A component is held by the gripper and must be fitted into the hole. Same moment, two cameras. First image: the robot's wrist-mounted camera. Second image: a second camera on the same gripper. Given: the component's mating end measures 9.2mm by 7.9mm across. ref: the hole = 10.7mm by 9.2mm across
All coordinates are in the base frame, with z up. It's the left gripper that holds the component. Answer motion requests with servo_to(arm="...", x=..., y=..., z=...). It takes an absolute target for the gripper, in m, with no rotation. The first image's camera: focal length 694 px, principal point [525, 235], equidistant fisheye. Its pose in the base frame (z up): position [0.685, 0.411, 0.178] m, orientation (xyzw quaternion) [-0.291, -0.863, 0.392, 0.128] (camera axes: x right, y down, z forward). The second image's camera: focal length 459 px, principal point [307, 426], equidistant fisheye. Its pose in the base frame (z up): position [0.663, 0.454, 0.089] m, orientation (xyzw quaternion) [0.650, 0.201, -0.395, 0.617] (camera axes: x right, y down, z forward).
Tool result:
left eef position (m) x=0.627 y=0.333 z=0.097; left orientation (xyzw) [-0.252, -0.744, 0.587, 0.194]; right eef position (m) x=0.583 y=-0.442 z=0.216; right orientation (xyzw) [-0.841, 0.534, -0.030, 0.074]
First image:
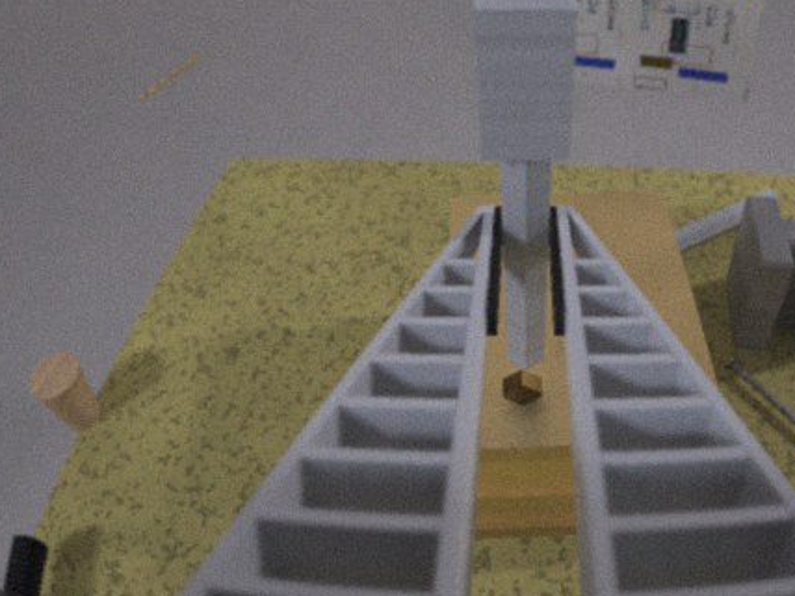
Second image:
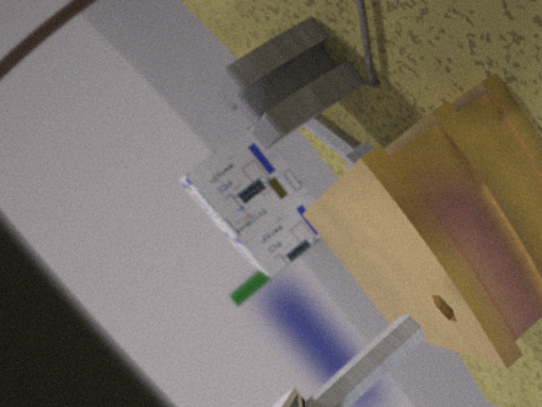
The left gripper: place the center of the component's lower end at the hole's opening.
servo_to(arm="left", x=0.629, y=0.335, z=0.087)
